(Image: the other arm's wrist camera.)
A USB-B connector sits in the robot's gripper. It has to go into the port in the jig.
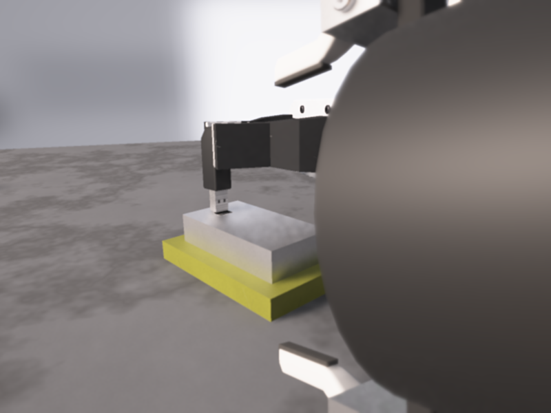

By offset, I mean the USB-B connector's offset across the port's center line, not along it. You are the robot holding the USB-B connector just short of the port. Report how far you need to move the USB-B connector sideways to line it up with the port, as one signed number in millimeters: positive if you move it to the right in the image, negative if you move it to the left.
+2.1 mm

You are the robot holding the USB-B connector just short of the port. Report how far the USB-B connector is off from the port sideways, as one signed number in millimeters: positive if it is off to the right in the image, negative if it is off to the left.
-2.1 mm

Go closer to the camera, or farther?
Closer.
